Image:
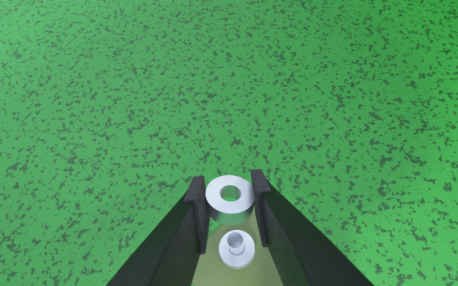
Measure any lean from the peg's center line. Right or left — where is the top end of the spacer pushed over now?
It is pushed over to the right.

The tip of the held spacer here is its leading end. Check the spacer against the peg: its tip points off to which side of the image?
Left

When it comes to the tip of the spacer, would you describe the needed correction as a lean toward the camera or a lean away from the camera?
Away

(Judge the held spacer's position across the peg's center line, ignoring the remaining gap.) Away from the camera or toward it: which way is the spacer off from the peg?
away
